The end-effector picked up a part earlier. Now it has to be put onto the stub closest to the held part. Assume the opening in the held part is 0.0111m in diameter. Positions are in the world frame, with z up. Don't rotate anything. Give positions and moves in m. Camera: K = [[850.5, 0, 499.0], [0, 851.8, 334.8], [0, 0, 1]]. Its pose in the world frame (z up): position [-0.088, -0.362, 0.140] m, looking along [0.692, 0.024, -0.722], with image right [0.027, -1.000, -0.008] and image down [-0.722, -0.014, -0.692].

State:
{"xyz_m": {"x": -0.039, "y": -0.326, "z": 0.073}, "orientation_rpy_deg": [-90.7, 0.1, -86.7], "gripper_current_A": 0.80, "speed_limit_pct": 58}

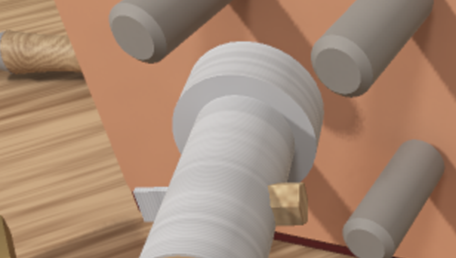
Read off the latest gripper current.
0.80 A
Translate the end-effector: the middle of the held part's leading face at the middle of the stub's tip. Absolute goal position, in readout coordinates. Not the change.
{"x": -0.028, "y": -0.336, "z": 0.072}
